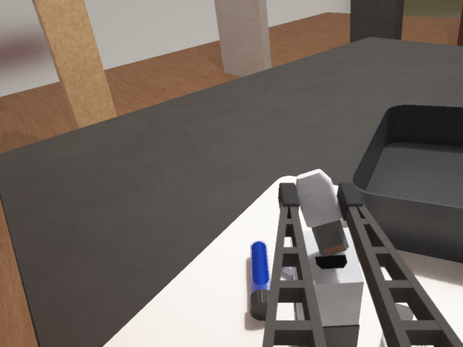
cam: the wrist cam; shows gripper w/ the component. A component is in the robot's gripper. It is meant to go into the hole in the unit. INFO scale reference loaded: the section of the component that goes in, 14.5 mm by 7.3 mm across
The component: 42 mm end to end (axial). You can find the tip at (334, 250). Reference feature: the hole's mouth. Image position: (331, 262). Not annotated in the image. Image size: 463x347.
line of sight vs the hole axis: 38 degrees
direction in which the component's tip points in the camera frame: [0.35, 0.92, 0.20]
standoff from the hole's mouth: 3 mm
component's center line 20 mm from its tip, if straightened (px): (335, 223)
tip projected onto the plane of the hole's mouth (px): (334, 254)
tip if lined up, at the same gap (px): (331, 257)
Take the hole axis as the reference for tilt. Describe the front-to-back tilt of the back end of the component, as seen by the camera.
Leaning away from the camera
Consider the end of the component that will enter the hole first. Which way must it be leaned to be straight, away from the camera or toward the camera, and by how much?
Away from the camera, 23°
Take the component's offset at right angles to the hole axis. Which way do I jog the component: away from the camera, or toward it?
toward
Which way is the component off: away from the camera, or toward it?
away
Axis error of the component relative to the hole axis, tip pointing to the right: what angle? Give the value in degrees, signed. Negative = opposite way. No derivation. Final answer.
19
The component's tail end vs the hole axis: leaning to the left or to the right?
left
